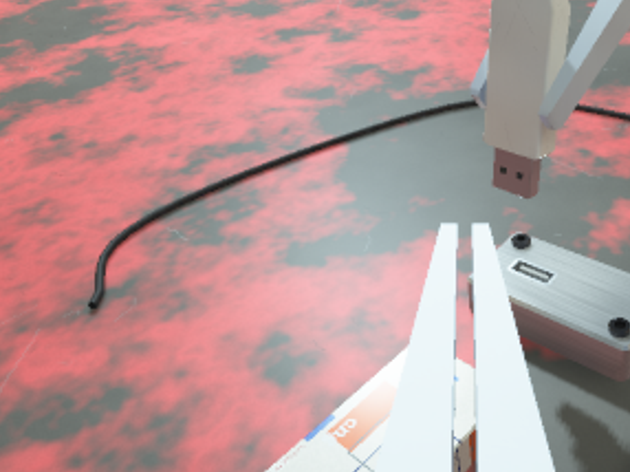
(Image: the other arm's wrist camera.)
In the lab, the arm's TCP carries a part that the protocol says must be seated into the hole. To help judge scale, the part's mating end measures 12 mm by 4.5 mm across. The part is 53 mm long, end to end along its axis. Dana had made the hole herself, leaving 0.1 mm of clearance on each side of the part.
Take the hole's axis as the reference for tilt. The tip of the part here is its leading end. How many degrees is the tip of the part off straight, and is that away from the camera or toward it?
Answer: 8°, toward the camera
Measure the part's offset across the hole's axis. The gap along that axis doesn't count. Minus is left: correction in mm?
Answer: 4.9 mm
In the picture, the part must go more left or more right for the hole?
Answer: More right
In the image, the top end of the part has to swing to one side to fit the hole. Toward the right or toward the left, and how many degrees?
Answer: Toward the left, 5°
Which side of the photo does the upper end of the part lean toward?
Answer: The right.
